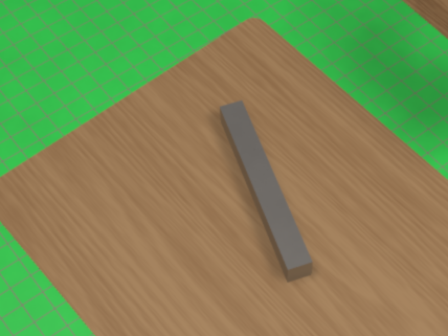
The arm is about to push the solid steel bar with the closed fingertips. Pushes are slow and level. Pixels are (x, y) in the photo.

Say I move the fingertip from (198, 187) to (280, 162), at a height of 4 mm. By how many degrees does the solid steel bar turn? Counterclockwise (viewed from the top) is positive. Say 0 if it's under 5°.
-27
